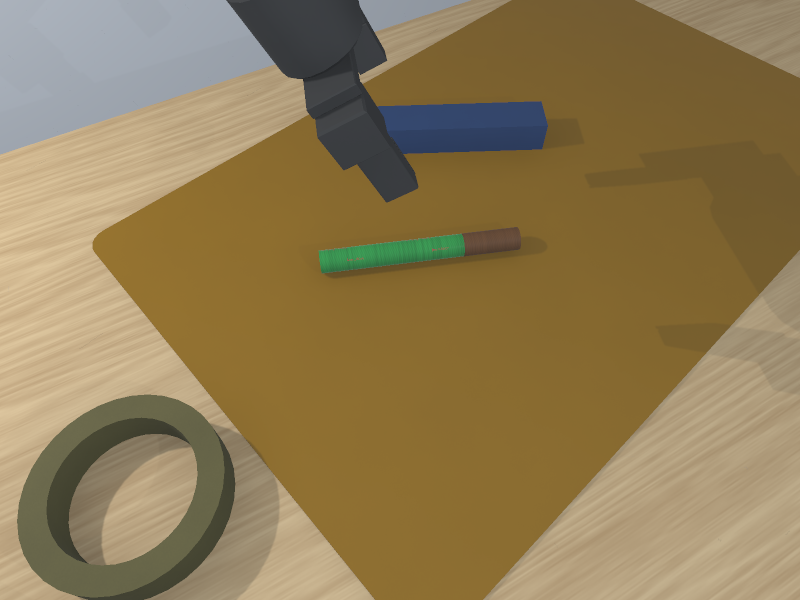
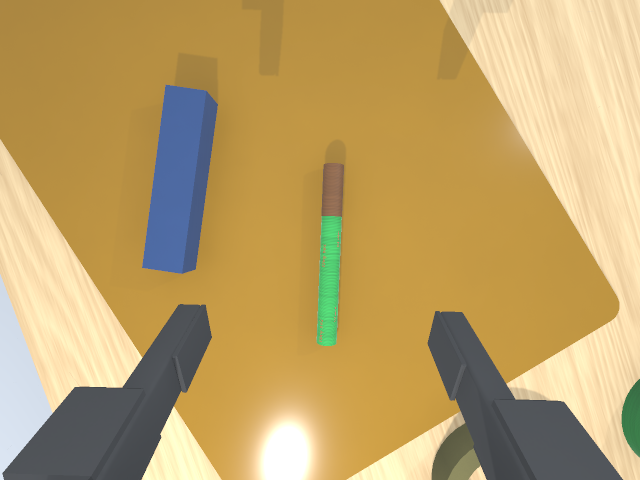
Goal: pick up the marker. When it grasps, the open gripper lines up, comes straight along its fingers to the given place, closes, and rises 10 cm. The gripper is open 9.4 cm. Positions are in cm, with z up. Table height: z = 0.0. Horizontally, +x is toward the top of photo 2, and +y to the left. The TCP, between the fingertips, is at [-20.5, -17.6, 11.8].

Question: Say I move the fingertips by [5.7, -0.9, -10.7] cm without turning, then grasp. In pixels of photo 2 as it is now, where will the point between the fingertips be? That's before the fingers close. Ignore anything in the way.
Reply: [332, 207]

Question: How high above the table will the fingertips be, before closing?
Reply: 1.1 cm

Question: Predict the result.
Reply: It's held firmly, and lifts cleanly.

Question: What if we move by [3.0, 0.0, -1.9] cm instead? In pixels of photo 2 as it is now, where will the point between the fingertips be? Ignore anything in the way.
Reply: [320, 250]

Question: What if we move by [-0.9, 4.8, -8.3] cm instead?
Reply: [252, 298]
